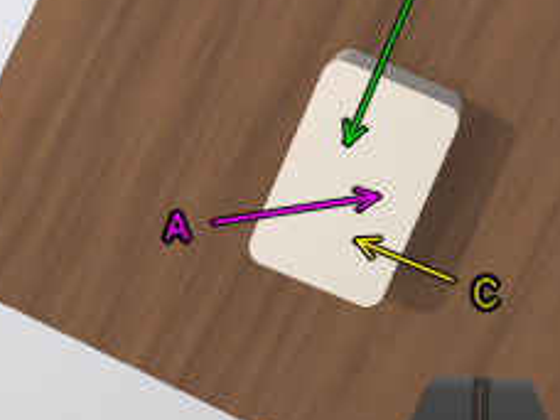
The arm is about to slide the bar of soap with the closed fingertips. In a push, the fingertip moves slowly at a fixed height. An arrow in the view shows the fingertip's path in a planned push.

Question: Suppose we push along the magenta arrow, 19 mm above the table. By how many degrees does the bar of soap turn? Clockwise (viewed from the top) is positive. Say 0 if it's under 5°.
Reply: -34
